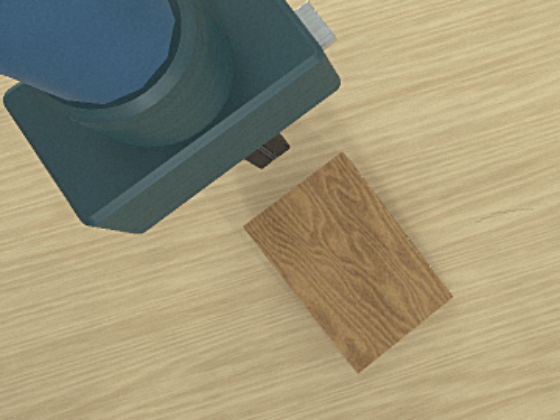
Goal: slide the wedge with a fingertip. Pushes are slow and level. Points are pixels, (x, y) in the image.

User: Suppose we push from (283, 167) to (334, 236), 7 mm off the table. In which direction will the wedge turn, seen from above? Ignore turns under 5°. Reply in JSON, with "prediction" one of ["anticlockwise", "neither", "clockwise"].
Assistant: {"prediction": "neither"}
